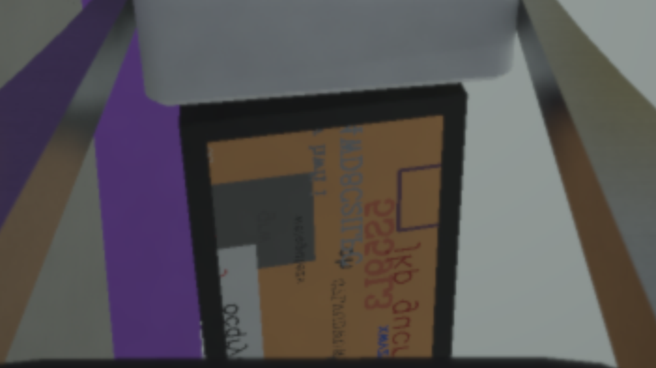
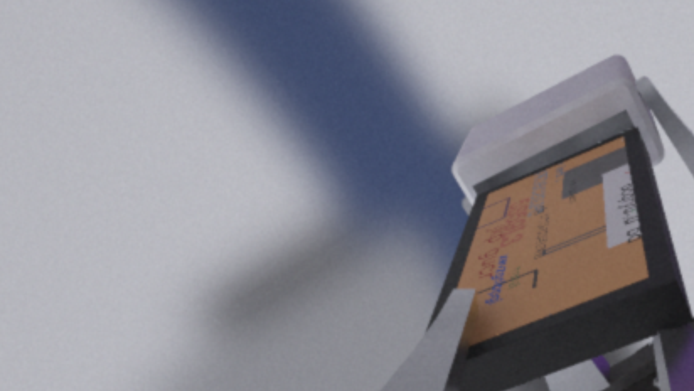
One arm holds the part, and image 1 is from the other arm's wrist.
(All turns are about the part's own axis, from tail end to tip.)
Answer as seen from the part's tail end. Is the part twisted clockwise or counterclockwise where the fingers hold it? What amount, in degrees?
24° counterclockwise

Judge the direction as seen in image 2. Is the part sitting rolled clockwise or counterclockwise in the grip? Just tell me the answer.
Counterclockwise

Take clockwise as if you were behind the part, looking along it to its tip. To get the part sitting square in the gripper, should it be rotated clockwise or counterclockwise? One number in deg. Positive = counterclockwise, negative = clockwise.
-24
